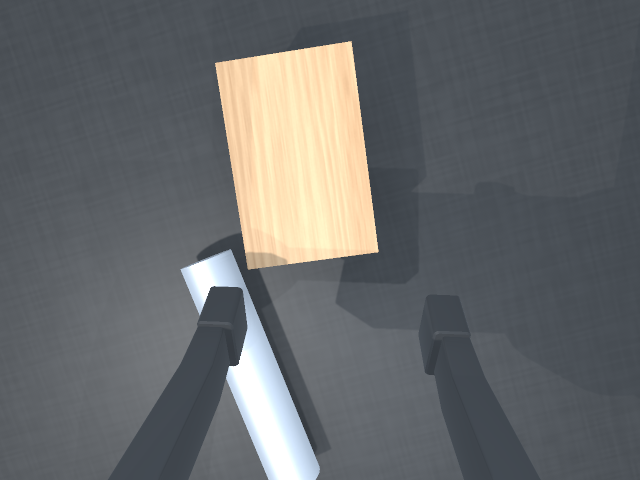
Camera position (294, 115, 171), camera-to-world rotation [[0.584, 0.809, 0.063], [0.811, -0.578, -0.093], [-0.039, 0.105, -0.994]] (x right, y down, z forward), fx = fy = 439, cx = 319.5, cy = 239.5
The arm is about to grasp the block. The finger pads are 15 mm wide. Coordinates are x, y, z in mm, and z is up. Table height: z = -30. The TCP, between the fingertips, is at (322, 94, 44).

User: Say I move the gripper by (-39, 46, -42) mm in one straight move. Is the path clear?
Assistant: No

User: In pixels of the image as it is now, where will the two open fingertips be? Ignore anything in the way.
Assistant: (302, 128) and (441, 131)
